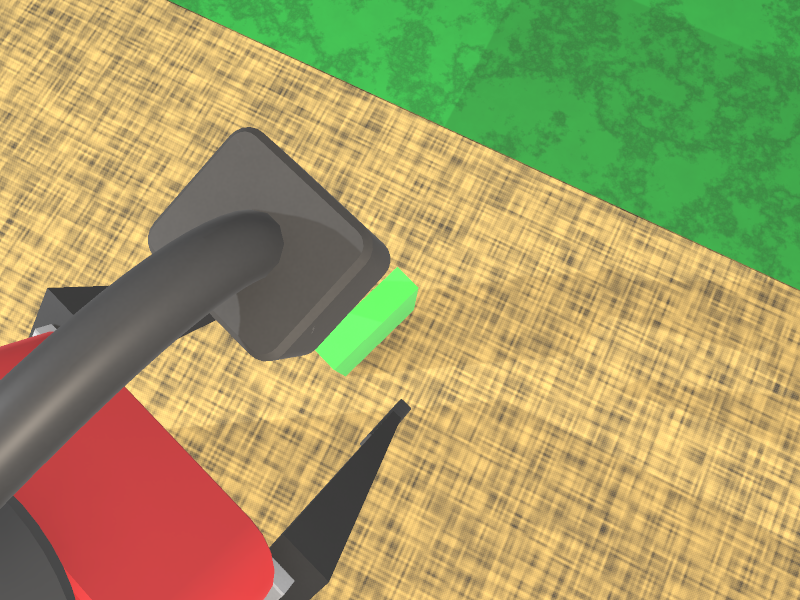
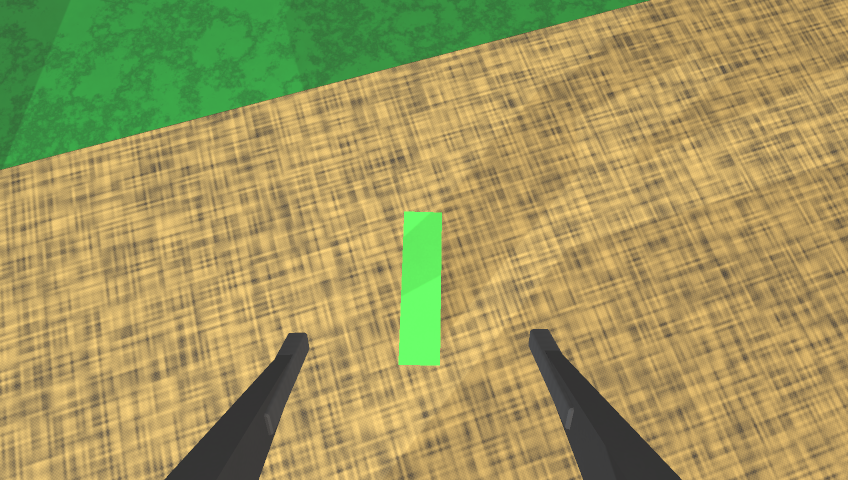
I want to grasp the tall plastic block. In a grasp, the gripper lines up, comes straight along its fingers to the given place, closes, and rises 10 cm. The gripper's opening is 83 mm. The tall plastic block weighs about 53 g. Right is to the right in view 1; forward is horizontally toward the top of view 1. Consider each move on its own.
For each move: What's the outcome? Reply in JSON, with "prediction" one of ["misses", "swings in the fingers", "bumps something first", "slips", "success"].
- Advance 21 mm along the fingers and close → {"prediction": "success"}
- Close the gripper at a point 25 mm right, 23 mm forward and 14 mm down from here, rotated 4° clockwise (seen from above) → {"prediction": "success"}
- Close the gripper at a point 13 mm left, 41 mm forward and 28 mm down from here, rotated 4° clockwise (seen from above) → {"prediction": "bumps something first"}
